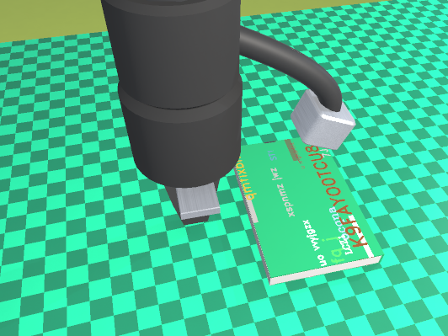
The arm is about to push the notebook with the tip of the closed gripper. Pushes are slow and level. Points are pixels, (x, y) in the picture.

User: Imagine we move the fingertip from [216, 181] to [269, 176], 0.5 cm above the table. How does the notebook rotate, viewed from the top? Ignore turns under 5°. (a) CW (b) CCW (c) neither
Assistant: a
